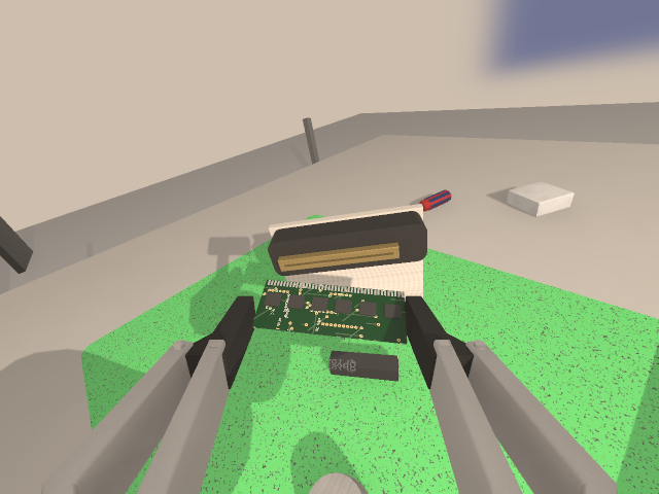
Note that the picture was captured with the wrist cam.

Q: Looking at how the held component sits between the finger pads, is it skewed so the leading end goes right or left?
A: Right
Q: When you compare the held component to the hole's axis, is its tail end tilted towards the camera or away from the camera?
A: Away
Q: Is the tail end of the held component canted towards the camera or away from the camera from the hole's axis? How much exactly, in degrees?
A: 15.4 degrees away
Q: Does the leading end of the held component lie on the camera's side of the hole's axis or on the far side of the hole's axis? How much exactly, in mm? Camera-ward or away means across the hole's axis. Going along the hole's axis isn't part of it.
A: 11.7 mm to the camera's side
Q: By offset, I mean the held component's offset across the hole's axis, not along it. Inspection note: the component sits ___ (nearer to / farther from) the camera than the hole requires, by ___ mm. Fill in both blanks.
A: Nearer to, 11.7 mm
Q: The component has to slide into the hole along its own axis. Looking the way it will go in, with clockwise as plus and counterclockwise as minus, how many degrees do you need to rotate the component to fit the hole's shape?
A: -10.1°
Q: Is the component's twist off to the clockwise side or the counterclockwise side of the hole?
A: clockwise
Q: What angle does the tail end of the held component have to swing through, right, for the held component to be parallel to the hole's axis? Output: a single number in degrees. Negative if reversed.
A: +3.7
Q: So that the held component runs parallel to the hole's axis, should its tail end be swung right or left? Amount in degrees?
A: 3.7 degrees right
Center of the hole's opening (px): x=337, y=259
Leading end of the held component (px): x=333, y=286
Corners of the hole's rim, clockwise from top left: x=286, y=264, x=391, y=252, x=391, y=254, x=286, y=266
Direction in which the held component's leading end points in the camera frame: [0.13, -0.75, 0.65]
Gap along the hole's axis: 43.5 mm
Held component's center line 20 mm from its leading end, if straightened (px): x=332, y=310
